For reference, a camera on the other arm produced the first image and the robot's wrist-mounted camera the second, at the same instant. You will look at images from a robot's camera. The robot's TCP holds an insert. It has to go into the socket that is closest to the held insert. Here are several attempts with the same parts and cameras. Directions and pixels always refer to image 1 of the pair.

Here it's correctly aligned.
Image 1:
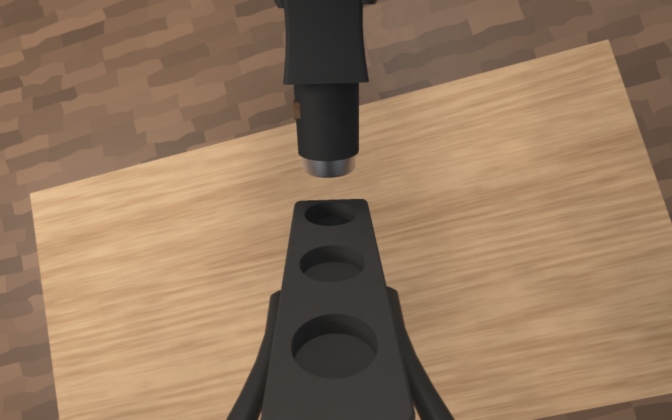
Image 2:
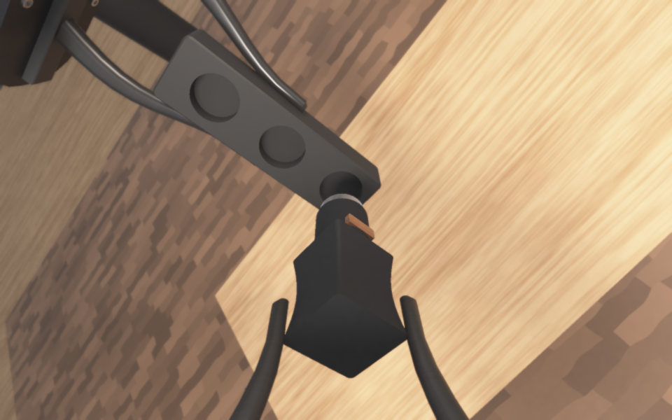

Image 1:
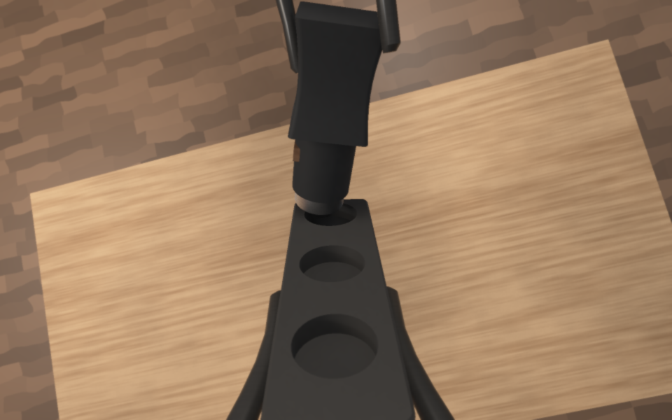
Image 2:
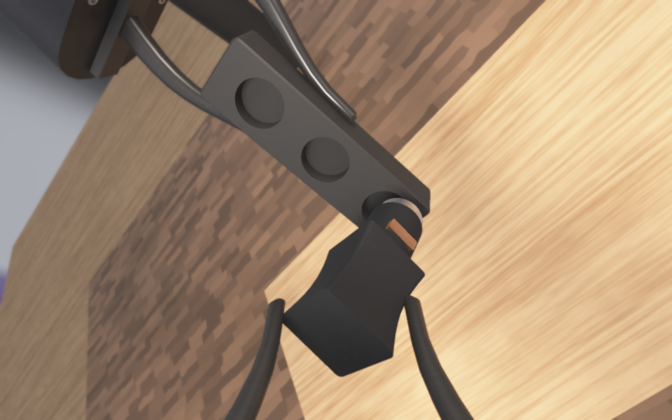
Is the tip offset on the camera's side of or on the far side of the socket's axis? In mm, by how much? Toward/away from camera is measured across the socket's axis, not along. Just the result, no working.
Far side, 5.9 mm

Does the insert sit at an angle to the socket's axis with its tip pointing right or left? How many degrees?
Left, 8°

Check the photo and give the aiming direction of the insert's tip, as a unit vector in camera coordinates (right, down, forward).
[-0.13, 0.81, 0.58]

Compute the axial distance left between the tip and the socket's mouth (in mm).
3.4 mm

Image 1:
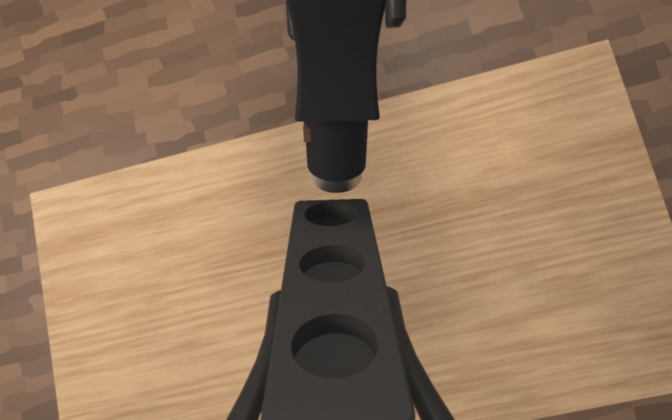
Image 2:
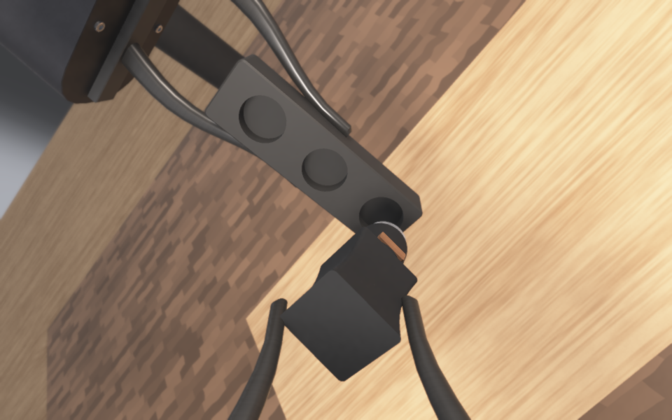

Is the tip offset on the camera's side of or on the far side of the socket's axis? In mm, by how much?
Far side, 5.3 mm

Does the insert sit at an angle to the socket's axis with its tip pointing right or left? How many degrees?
Left, 1°

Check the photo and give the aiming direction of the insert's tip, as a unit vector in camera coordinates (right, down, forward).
[0.00, 0.74, 0.67]

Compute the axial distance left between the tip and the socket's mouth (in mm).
14.3 mm

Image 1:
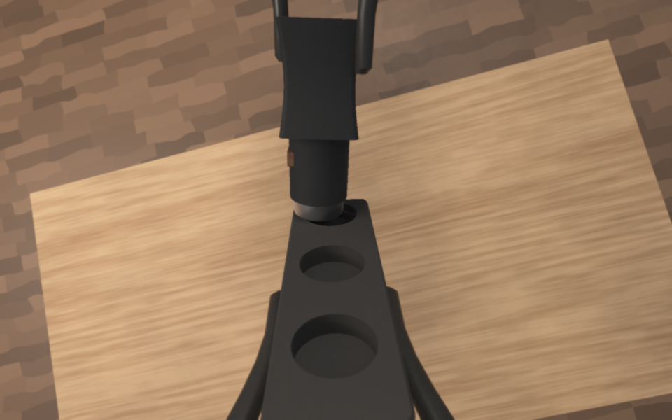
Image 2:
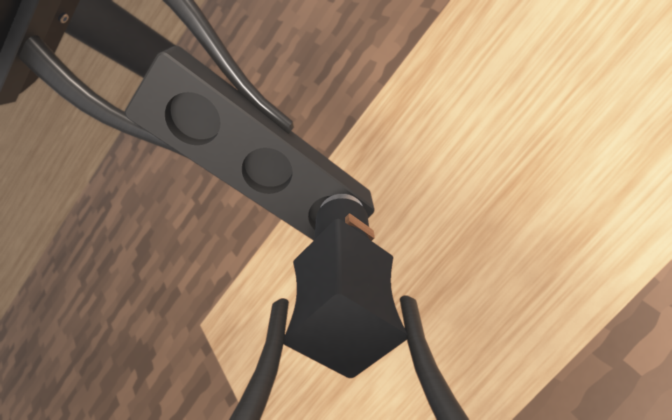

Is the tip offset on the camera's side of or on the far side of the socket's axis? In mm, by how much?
Far side, 2.0 mm

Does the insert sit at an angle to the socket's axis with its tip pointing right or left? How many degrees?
Left, 3°

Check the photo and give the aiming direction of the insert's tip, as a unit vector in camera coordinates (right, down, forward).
[-0.03, 0.90, 0.43]

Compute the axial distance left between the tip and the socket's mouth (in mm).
0.7 mm

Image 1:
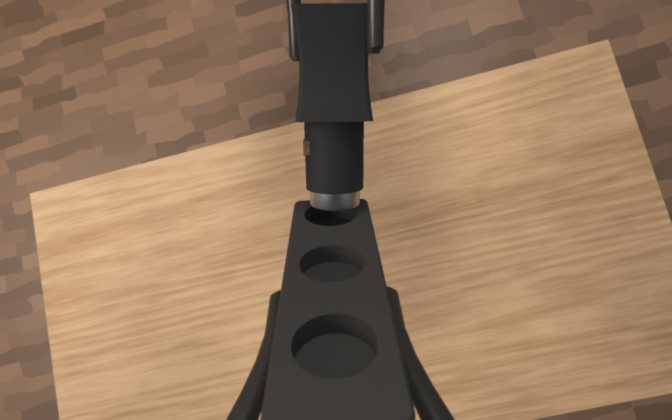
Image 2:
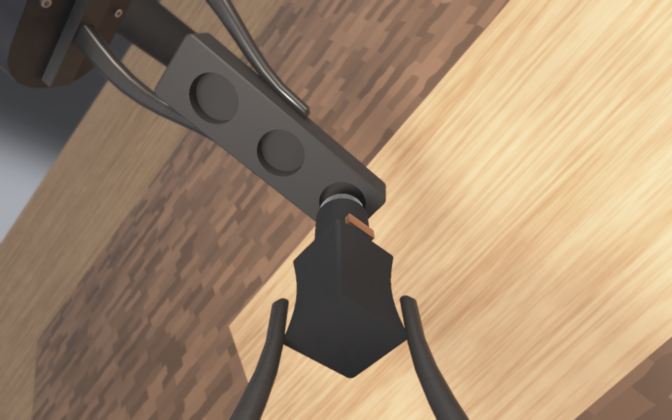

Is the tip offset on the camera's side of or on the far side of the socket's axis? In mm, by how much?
Far side, 1.8 mm

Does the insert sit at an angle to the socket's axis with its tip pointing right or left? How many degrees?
Left, 1°

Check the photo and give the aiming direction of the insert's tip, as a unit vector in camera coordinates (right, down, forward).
[0.01, 0.96, 0.29]

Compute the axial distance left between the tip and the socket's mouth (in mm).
3.5 mm

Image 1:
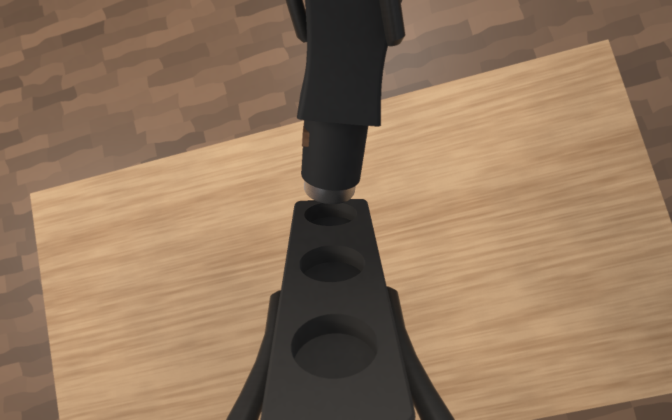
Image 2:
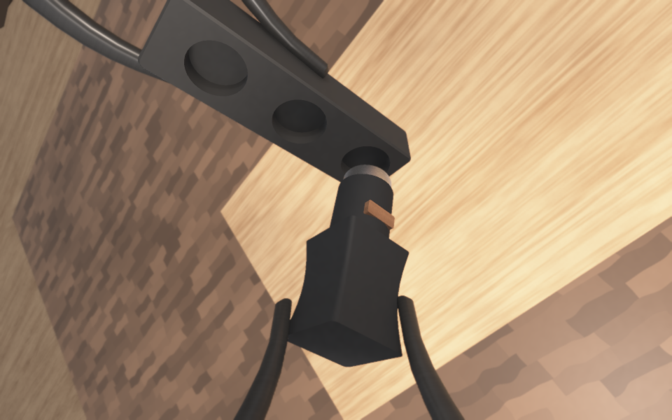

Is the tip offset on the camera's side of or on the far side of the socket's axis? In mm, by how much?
Far side, 0.1 mm

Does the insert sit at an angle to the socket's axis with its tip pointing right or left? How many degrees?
Left, 7°

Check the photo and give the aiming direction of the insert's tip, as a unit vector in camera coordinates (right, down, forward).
[-0.10, 0.83, 0.55]

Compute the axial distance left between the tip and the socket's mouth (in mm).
10.5 mm
